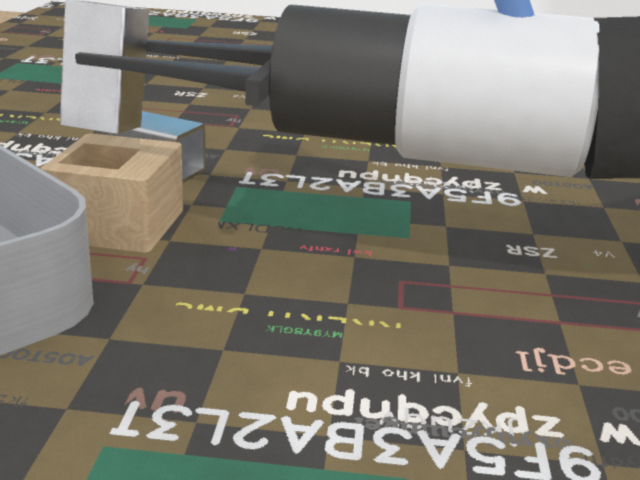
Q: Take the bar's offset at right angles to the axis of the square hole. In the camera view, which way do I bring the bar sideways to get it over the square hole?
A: To the left
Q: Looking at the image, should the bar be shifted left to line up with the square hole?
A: Yes
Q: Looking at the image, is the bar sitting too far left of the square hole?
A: No
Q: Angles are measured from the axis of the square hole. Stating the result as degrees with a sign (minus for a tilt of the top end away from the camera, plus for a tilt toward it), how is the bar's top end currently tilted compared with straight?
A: -8.7°
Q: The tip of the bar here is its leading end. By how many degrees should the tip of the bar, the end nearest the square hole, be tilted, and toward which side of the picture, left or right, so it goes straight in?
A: 6.8° to the right
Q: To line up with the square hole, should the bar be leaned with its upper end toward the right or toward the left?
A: Its upper end should be leaned toward the left.
